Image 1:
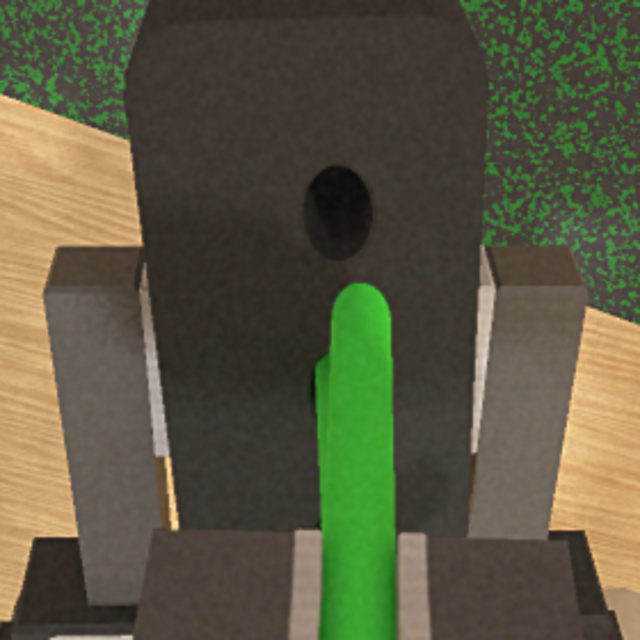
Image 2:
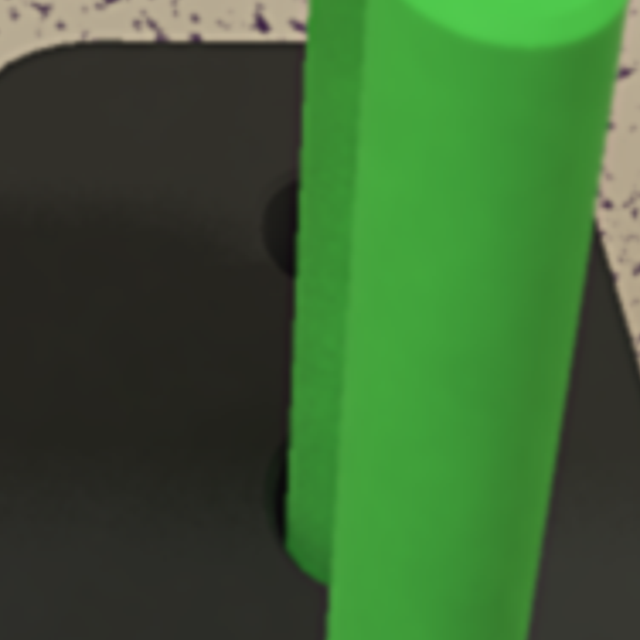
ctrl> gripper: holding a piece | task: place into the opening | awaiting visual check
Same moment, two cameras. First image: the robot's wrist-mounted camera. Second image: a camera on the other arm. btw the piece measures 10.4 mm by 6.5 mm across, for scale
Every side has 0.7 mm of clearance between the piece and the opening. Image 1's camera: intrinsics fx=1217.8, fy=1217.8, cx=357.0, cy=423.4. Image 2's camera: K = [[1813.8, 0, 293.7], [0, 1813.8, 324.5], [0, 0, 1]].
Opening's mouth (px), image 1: (337, 216)
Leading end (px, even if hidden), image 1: (361, 319)
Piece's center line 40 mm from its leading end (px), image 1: (358, 591)
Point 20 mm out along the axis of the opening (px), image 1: (345, 302)
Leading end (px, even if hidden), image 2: (381, 165)
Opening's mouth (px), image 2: (327, 222)
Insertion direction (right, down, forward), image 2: [-0.03, 0.78, 0.62]
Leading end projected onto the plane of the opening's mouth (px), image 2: (371, 305)
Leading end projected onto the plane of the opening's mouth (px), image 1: (357, 279)
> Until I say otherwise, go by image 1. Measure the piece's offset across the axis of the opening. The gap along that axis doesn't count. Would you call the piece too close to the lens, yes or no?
No
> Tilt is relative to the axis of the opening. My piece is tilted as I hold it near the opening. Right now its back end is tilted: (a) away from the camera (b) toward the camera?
a
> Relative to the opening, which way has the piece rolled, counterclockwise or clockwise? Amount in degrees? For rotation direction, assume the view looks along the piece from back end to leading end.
Counterclockwise, 2 degrees
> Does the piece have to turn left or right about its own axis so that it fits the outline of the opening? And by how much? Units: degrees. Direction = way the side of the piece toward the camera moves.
Right, 2 degrees
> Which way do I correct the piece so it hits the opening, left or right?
left
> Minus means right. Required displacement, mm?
1.5 mm
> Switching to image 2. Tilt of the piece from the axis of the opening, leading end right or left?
Right
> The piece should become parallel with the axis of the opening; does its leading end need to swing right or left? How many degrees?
Left, 3 degrees
